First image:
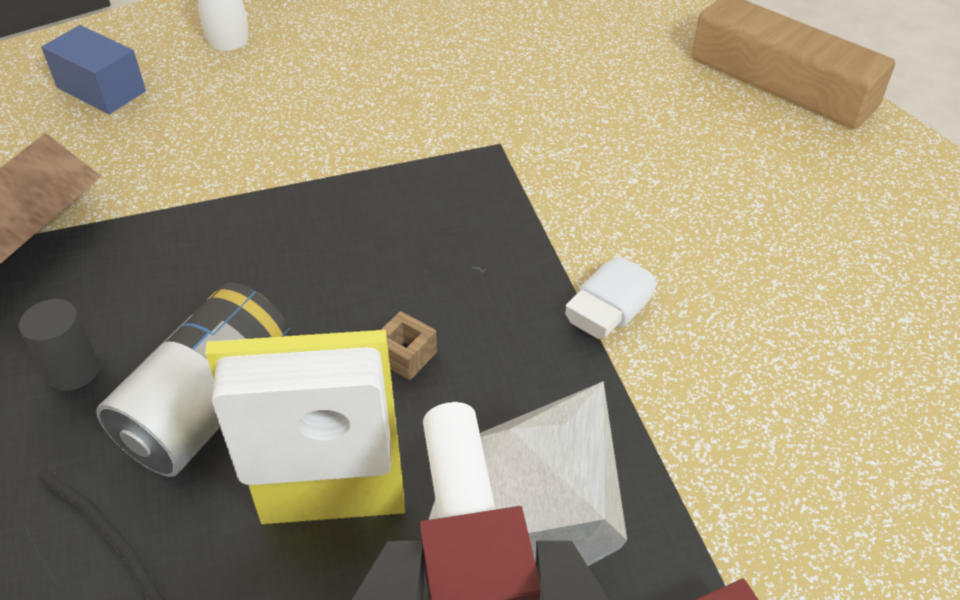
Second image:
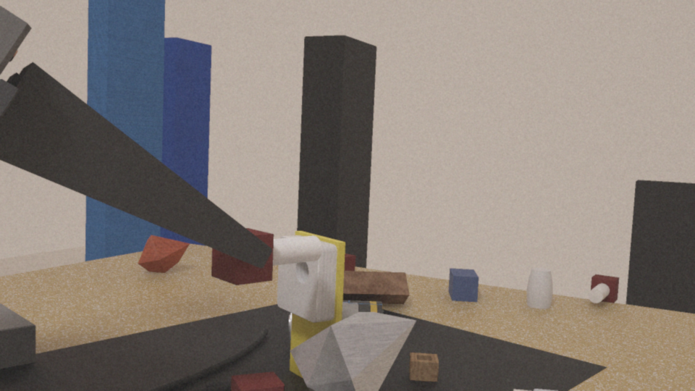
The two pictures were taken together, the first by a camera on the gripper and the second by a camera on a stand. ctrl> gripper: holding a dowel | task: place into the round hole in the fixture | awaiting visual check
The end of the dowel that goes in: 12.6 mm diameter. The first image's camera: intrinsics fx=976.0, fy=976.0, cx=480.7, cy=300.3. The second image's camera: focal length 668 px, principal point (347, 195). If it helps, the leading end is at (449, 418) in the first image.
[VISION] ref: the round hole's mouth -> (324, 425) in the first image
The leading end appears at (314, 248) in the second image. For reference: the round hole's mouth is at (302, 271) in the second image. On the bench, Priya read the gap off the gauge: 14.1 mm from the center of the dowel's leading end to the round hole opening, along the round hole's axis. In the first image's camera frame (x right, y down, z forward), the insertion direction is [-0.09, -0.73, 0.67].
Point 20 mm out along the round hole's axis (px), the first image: (322, 491)
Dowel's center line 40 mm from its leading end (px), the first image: (477, 571)
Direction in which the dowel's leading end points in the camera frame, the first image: [-0.17, -0.73, 0.66]
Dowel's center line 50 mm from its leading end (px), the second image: (227, 256)
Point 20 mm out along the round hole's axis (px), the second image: (270, 274)
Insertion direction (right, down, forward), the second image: [0.81, -0.01, 0.59]
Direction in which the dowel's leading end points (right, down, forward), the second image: [0.75, -0.03, 0.66]
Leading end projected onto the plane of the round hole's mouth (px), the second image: (337, 246)
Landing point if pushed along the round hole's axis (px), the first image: (445, 372)
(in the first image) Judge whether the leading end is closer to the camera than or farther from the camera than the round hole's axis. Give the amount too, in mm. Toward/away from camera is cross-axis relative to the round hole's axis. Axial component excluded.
Closer, 20.7 mm
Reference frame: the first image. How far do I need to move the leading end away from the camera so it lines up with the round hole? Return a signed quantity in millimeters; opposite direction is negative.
20.7
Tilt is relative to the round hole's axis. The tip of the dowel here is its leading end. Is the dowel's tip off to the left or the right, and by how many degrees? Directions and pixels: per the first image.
The left, 5.0°
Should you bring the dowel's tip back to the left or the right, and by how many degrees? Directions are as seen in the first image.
The right, 5.0°
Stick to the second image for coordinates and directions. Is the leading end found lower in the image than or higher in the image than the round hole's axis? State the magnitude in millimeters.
Higher, 11.4 mm
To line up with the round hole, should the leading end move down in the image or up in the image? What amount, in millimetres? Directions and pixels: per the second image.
Down, 11.4 mm
